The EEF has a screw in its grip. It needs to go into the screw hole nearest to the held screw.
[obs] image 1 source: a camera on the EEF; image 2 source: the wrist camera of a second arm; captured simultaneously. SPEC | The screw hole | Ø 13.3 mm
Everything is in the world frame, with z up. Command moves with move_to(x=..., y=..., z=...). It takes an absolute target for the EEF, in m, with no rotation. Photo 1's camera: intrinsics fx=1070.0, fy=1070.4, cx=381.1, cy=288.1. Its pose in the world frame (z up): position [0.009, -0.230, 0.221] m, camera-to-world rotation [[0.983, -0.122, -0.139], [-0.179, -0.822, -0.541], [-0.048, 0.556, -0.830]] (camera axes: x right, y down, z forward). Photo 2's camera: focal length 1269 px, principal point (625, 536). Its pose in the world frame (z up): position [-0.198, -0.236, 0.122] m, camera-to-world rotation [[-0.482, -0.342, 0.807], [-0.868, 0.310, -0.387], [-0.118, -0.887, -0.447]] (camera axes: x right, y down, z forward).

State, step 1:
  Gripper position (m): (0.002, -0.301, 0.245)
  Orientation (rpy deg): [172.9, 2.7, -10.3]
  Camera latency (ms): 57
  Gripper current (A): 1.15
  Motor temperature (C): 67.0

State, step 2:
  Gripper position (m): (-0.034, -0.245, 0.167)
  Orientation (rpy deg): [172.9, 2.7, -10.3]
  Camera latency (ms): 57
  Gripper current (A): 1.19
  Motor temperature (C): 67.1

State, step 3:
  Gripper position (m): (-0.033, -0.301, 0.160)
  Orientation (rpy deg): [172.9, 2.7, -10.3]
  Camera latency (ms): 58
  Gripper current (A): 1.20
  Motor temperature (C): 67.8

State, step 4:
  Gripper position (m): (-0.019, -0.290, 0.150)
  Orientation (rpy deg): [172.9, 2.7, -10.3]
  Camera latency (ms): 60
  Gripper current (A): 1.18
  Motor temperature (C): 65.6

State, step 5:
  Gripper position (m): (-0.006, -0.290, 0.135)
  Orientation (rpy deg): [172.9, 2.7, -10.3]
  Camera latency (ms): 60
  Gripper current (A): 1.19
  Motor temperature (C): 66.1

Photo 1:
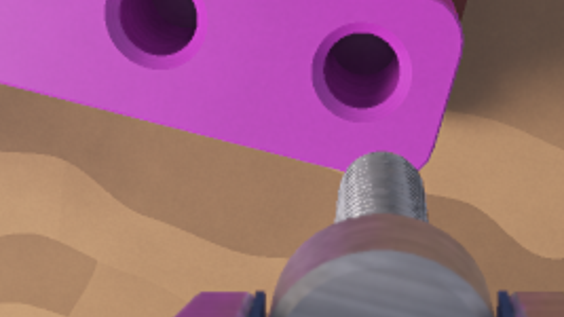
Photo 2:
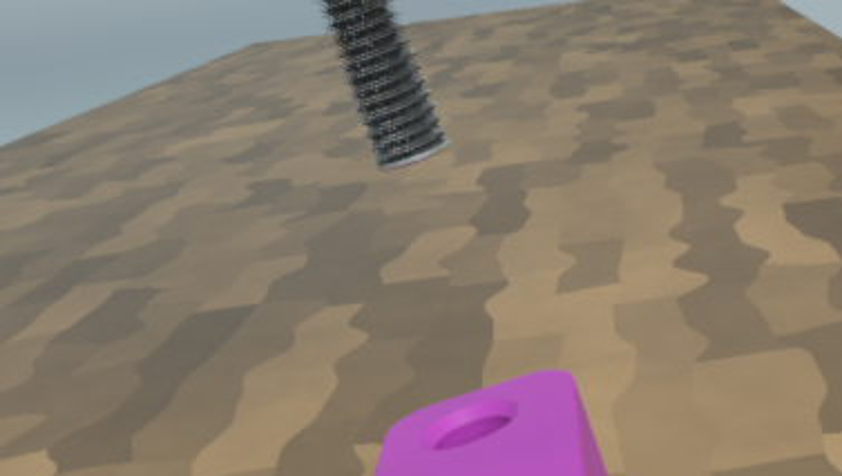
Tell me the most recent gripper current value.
1.19 A
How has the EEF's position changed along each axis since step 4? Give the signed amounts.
(0.013, 0.000, -0.015)
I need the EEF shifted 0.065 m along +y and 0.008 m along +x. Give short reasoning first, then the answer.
Now at (-0.006, -0.290, 0.135)
Move by (0.008, 0.065, 0.000)
x: -0.006 + 0.008 = 0.002
y: -0.290 + 0.065 = -0.225
z: 0.135 + 0.000 = 0.135
So: move_to(x=0.002, y=-0.225, z=0.135)
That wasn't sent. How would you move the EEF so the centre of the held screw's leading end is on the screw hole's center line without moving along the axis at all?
move_to(x=-0.008, y=-0.282, z=0.134)
